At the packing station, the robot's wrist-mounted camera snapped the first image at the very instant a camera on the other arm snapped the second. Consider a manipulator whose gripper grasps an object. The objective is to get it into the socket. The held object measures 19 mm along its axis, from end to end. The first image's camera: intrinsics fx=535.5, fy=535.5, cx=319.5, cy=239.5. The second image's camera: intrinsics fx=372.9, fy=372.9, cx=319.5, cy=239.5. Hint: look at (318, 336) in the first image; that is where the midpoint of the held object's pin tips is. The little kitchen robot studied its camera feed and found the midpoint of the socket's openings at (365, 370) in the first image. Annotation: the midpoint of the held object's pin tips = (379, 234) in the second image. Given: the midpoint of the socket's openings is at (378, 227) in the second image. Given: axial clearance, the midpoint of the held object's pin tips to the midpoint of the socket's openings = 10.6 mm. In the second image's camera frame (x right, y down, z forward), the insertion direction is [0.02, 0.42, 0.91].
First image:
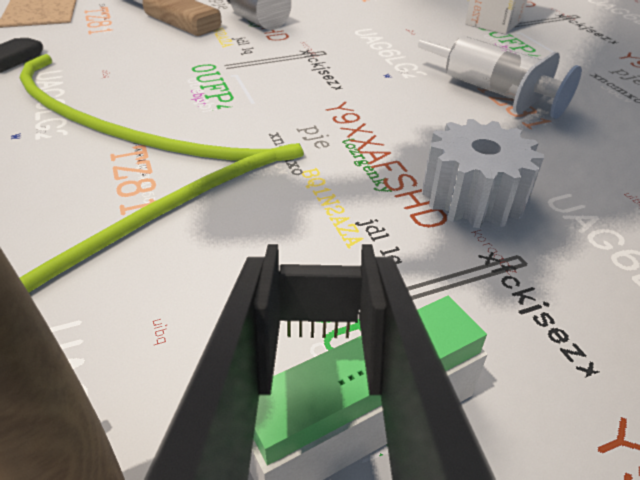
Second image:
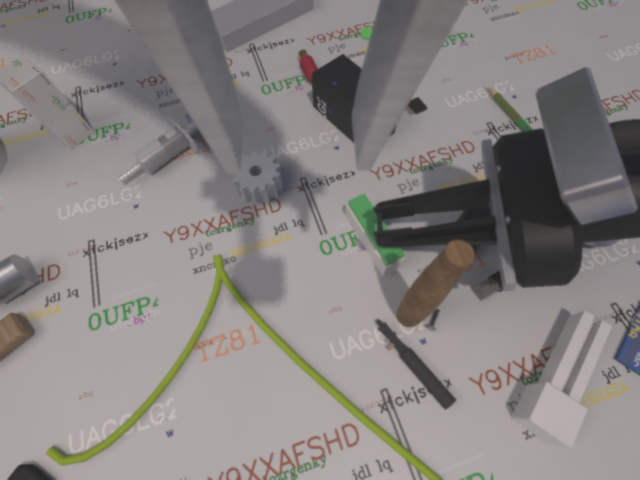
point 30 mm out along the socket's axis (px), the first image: (376, 280)
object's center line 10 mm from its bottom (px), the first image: (319, 303)
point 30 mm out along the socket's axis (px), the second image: (384, 208)
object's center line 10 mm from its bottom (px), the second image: (379, 228)
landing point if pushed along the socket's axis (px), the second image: (377, 240)
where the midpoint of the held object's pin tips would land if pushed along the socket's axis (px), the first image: (317, 365)

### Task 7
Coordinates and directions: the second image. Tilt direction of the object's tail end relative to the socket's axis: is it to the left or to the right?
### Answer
left

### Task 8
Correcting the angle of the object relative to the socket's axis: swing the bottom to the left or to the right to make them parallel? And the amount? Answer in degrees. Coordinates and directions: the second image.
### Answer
left, 5°

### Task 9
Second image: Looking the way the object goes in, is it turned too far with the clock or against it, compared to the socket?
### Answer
With it

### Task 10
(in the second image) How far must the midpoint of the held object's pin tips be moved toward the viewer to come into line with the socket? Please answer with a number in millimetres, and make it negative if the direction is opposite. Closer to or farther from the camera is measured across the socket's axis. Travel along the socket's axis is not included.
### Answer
-11.0

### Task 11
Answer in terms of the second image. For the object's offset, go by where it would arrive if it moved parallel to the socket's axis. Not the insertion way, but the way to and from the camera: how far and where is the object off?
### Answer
11.0 mm too close to the camera

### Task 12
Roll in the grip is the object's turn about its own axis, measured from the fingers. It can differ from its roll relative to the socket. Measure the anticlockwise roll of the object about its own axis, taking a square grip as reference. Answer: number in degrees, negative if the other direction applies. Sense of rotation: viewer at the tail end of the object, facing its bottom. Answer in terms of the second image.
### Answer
0

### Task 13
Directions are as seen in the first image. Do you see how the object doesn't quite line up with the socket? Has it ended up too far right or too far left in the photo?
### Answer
It's ended up too far left.

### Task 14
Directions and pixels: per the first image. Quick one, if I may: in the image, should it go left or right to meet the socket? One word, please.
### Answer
right
